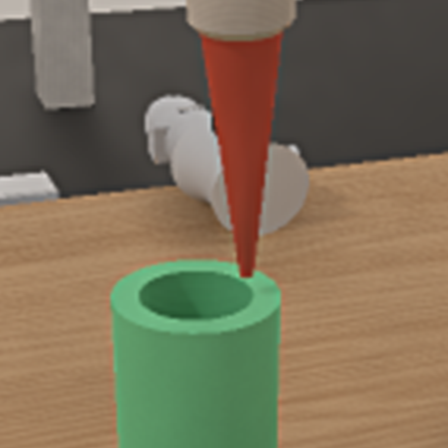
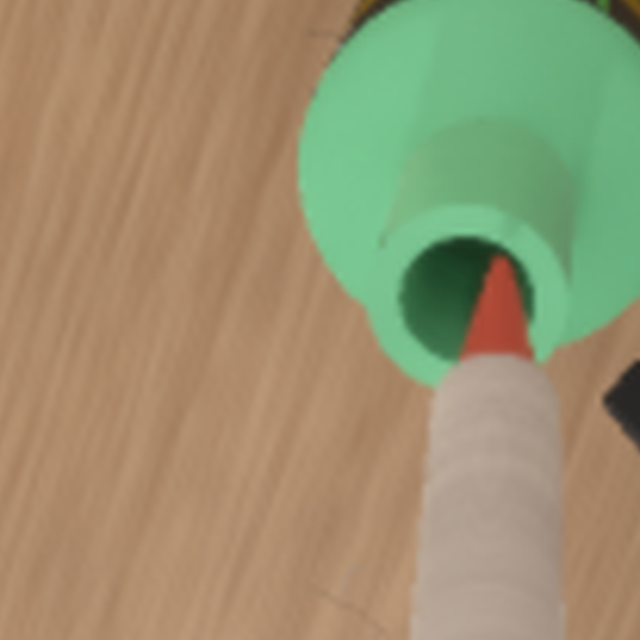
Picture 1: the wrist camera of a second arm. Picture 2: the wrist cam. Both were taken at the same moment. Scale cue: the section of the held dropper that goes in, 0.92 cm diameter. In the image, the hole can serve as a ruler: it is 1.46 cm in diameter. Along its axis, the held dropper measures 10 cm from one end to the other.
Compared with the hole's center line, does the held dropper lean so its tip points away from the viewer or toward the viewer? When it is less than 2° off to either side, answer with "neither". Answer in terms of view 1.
Away
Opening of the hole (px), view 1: (196, 294)
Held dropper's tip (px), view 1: (246, 274)
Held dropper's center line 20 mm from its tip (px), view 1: (243, 122)
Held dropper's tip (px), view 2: (501, 264)
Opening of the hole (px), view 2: (467, 300)
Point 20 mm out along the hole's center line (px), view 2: (452, 374)
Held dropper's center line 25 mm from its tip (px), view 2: (497, 375)
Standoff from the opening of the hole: 0.3 cm
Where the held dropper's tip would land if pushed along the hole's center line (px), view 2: (502, 256)
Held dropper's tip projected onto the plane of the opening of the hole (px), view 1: (246, 294)

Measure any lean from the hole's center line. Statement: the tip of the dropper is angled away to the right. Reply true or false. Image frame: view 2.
false

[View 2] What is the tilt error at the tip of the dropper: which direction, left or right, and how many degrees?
Left, 3.0°
